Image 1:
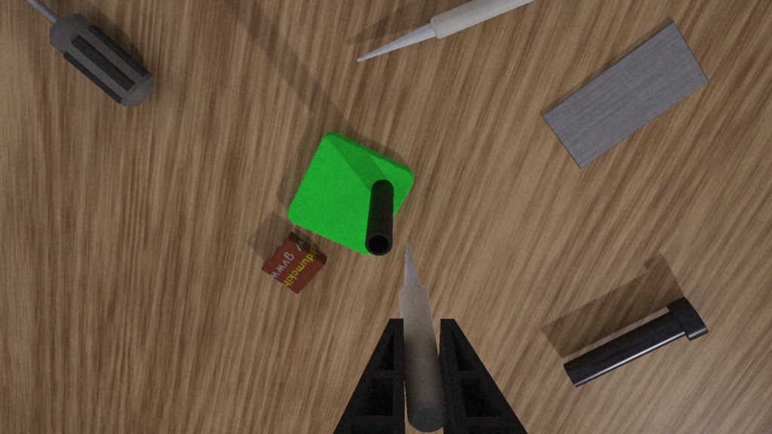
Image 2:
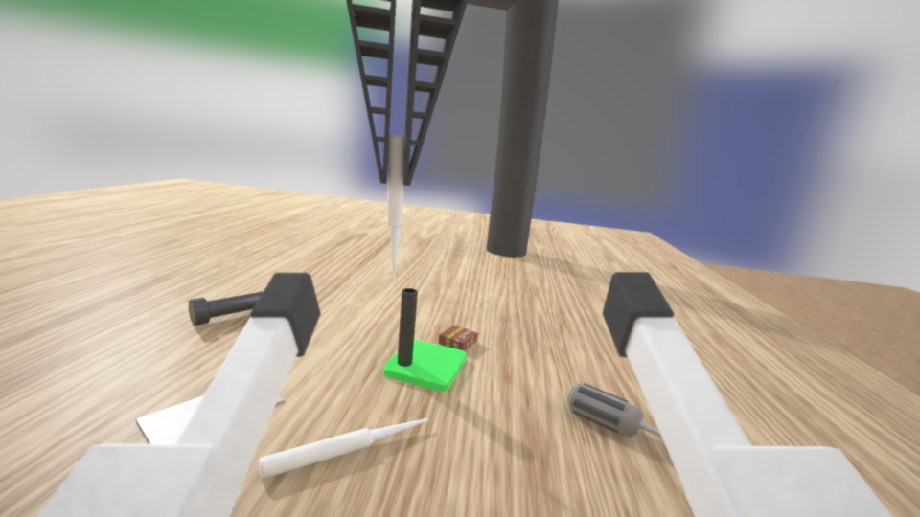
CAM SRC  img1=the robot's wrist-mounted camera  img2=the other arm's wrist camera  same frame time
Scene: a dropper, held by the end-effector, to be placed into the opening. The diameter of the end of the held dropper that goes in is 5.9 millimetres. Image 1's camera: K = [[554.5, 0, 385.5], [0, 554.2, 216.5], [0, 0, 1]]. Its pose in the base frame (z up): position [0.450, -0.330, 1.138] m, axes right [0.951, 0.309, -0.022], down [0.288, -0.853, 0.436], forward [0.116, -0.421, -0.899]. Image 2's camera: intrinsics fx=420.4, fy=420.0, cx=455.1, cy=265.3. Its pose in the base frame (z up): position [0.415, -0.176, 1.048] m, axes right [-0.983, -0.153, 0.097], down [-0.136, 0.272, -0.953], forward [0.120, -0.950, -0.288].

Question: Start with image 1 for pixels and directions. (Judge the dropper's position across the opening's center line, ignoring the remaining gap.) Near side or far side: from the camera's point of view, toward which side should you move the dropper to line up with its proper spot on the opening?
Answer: Far side

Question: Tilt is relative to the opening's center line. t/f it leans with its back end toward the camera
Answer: true

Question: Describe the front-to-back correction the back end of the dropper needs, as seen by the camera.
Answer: Leaning away from the camera

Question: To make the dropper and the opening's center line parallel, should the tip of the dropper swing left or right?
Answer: Right

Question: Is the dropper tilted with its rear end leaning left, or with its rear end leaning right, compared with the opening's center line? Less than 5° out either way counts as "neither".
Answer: neither
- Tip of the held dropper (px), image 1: (407, 243)
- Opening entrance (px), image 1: (378, 244)
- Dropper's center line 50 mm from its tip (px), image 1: (416, 322)
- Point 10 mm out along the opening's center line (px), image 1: (377, 257)
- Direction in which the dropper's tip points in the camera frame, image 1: [-0.02, -0.40, 0.91]
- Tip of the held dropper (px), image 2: (394, 278)
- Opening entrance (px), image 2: (409, 290)
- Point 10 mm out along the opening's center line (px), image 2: (410, 276)
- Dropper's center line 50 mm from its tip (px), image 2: (395, 200)
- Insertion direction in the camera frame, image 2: [-0.10, 0.95, 0.29]
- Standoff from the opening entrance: 9.8 mm
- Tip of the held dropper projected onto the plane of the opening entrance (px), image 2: (393, 293)
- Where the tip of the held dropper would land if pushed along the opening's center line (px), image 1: (407, 231)
